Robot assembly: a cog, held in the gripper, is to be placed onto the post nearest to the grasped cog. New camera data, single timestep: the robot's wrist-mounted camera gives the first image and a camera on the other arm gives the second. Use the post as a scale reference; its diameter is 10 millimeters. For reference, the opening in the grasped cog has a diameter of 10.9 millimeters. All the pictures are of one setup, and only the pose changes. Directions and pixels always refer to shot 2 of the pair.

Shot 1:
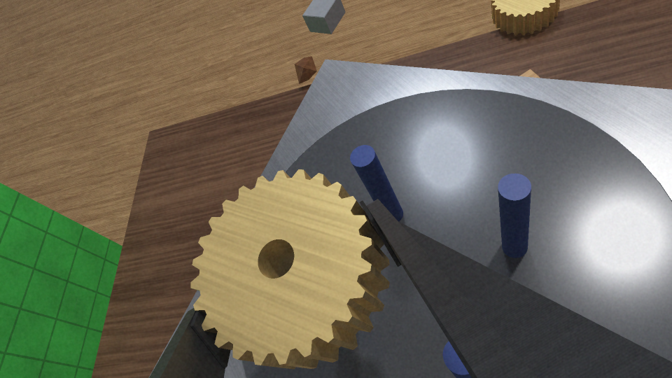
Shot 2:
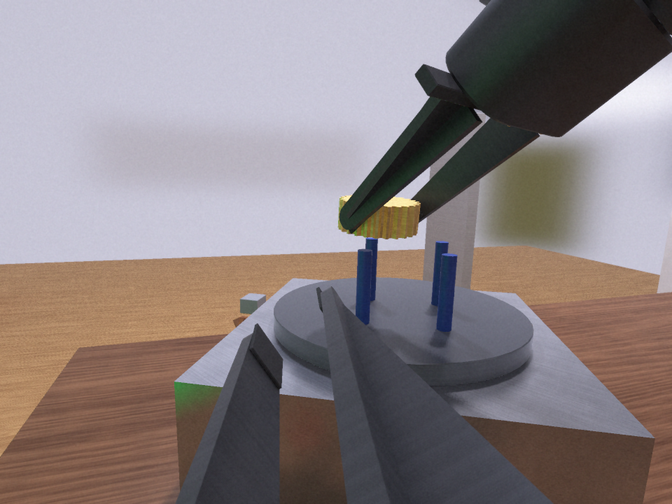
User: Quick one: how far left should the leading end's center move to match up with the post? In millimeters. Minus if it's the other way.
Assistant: 7.7
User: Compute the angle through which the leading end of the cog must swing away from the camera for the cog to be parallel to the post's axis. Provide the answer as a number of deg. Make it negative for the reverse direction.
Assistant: -5

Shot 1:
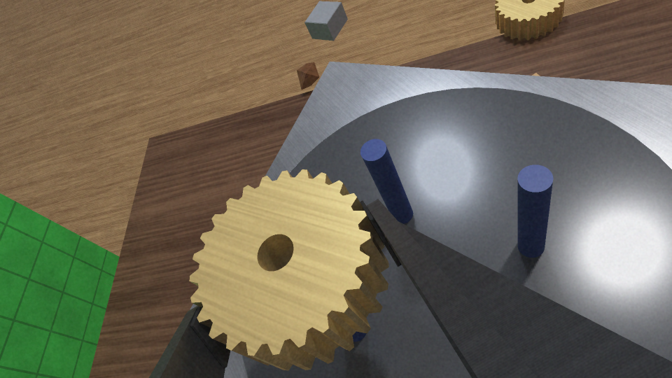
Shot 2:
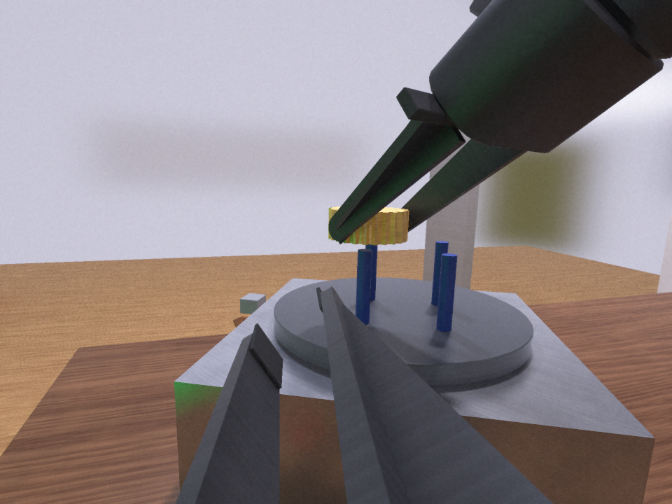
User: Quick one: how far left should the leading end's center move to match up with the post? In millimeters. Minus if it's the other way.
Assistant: 1.3
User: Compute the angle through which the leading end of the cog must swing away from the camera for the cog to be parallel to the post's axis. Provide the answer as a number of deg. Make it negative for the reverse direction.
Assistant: 0

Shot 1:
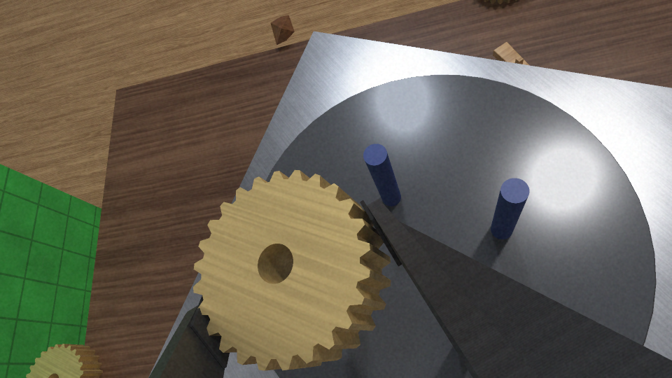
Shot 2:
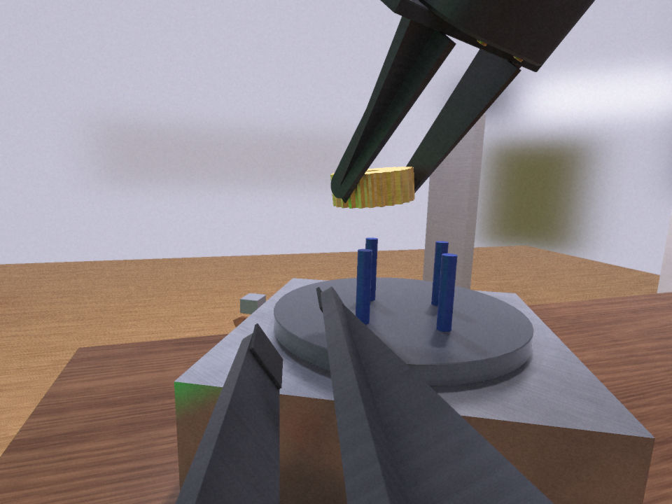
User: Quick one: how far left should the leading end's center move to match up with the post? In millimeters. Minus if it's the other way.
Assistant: 4.3
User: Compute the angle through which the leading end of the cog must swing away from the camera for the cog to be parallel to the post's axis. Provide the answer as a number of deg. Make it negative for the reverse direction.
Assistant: -5

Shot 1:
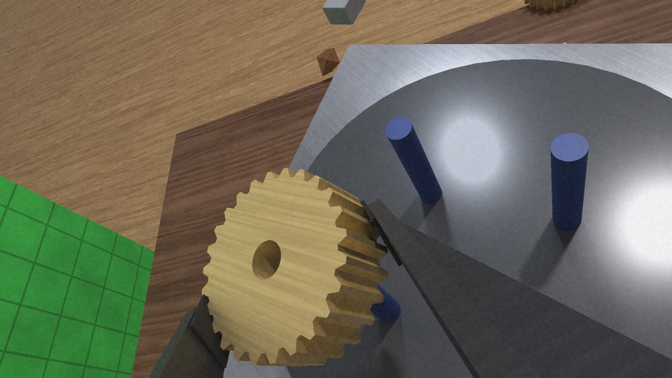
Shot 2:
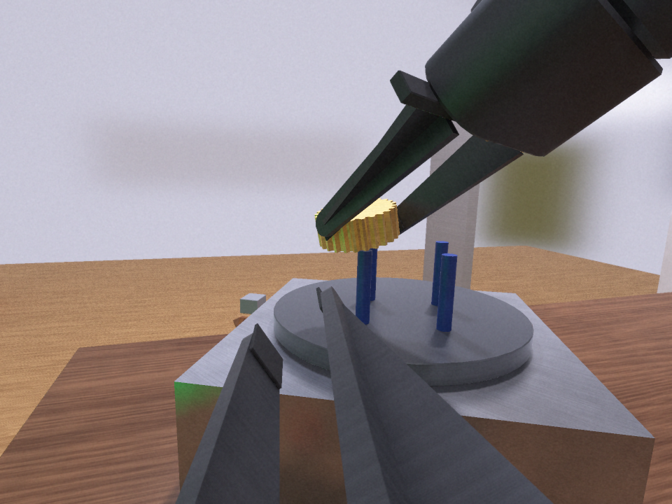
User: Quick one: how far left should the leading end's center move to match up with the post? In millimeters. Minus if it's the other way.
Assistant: -4.2
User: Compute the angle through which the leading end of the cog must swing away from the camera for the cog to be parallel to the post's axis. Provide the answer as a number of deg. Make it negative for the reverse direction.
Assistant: -10

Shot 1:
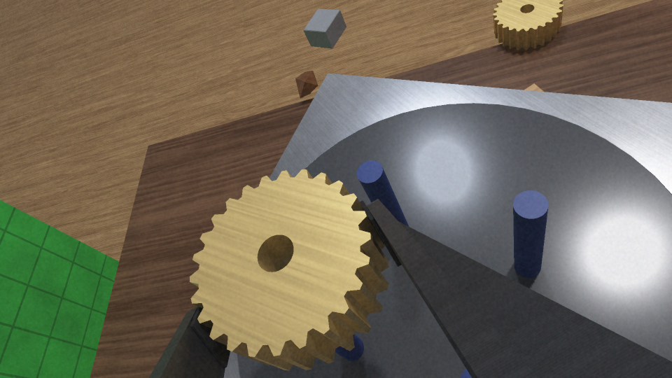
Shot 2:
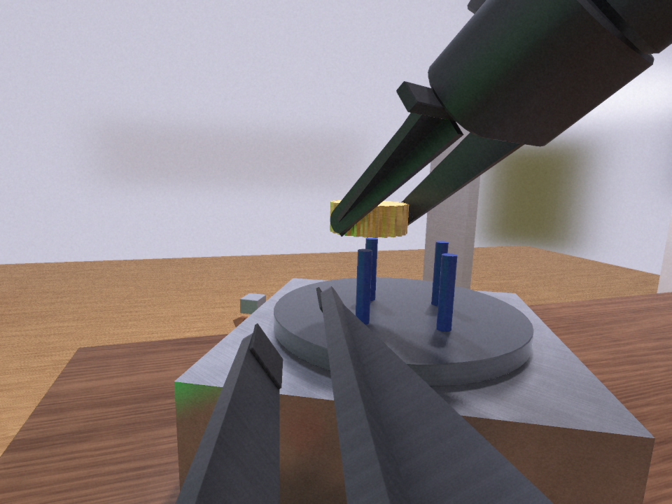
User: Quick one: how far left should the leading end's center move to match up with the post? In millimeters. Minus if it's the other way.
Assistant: 1.6
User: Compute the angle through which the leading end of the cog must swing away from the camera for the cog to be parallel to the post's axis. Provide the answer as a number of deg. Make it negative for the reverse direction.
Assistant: -1

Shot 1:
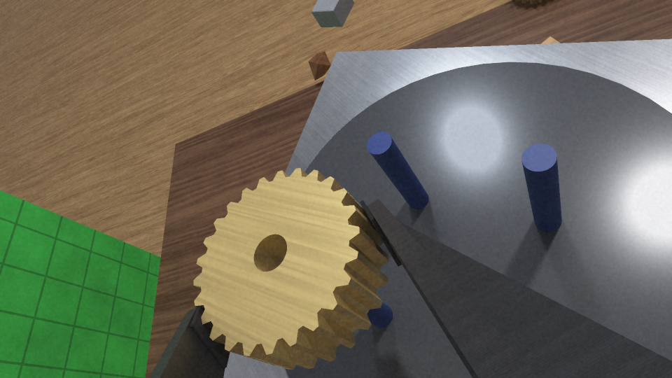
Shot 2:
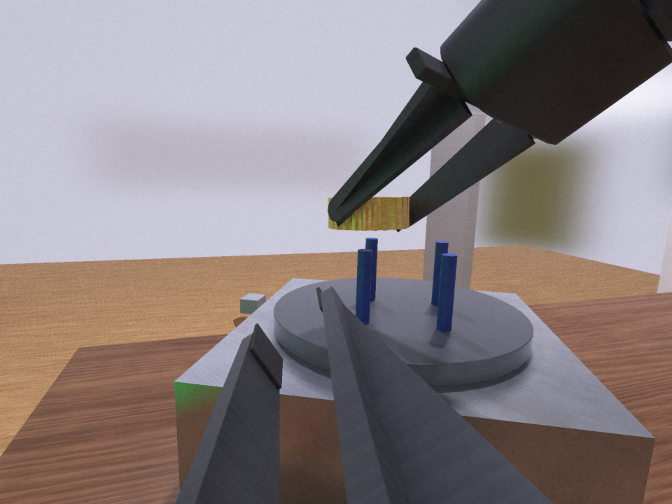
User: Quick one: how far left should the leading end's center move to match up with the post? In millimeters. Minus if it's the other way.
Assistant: 1.5
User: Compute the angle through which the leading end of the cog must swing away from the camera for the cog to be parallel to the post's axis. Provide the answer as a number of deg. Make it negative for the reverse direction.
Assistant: 2
